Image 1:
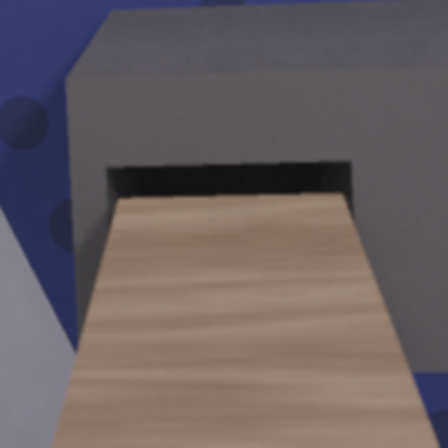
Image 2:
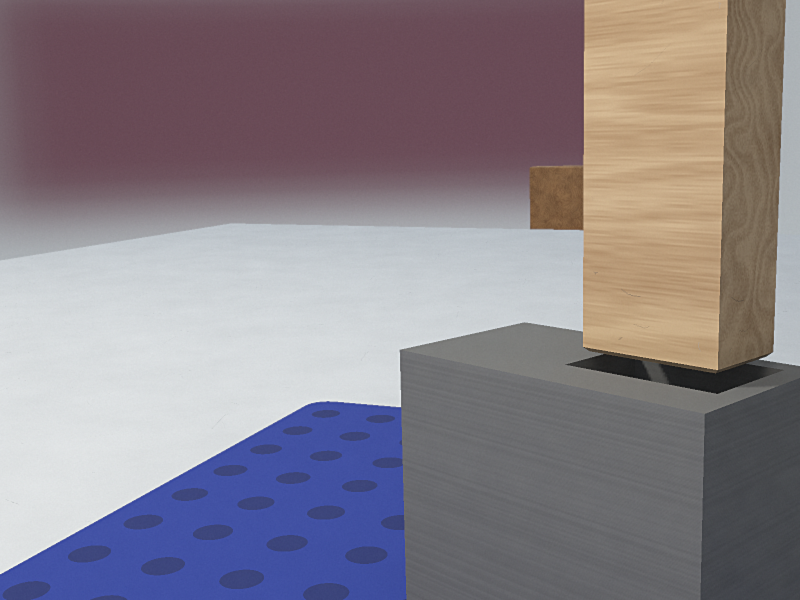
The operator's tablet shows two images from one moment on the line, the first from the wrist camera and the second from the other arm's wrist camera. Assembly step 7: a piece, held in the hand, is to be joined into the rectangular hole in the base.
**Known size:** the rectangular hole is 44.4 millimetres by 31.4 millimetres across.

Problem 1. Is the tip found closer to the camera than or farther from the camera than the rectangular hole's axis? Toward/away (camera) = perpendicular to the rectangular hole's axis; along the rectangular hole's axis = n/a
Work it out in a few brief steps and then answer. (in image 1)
Image 1: tip at (233, 268), rectangular hole at (231, 250)
Image 2: tip at (675, 353), rectangular hole at (672, 367)
Let g be the gap along the axis, d the offset away from image 1's camera, and s the offset to the right in image 1
s ≈ 0.1 mm
In image 1 it looks 2.9 mm out along the axis: 0.37 g + 0.93 d = 2.9
In image 2 it looks 3.4 mm out along the axis: 0.97 g + 0.19 d + 0.12 s = 3.4
Solving: g = 3.1 mm, d = 1.9 mm
=> Farther

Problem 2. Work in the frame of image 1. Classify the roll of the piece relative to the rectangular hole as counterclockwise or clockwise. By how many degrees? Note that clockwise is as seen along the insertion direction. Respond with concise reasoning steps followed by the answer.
Across its tip, its midline runs from (129, 270) to (338, 266)
Matched to the rectangular hole, that would run from (129, 270) to (338, 266)
So it's rolled about 0°
=> 0°

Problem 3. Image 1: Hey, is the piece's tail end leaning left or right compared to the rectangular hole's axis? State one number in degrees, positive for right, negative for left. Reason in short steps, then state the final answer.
Tip at (233, 268)
30 mm back along its center line: (237, 355)
If it were straight, that would be at (237, 355)
The difference has a component of 0.2 px right
At about 6.85 px/mm, that's 0.2 / 6.85 = 0.0 mm
Its tail end leans asin(0.0 / 30) = 0° that way
=> 0

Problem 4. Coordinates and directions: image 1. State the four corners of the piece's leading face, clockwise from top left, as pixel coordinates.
(126, 203), (334, 198), (341, 334), (133, 337)

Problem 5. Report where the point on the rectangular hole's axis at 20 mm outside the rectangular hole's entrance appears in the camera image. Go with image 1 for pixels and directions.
(234, 301)

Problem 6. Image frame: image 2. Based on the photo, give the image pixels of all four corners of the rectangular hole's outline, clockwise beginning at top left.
(564, 364), (635, 345), (784, 370), (717, 394)

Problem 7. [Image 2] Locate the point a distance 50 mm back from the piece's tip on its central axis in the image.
(679, 157)

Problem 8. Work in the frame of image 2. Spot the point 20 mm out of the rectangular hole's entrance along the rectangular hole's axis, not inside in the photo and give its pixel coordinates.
(673, 290)

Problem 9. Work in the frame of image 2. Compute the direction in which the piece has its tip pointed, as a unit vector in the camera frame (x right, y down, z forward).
[0.02, 0.99, 0.16]

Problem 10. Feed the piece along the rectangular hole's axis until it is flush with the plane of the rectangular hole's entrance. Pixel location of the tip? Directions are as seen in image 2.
(675, 365)

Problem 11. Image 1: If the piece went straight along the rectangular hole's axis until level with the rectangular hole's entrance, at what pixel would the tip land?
(232, 260)

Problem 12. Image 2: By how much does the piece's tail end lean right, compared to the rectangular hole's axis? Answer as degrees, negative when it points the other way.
0

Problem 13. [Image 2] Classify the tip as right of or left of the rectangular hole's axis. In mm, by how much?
Right, 0.9 mm
